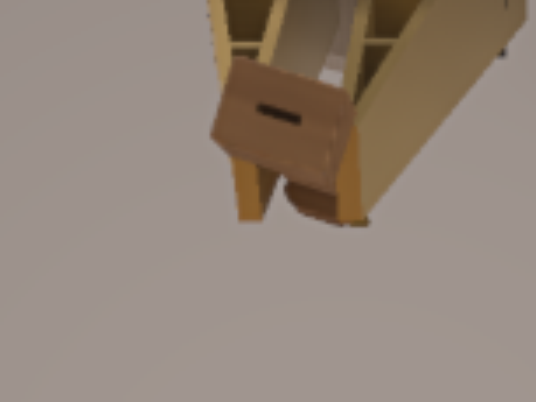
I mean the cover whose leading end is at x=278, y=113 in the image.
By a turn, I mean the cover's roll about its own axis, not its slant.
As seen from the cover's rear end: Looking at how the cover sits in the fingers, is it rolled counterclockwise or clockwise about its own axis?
Counterclockwise
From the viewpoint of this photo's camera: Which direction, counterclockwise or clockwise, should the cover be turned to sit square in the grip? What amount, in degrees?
Counterclockwise, 17.5°
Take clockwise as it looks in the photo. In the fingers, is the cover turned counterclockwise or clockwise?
Clockwise
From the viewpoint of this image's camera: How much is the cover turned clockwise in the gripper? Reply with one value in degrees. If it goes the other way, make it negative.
17.5
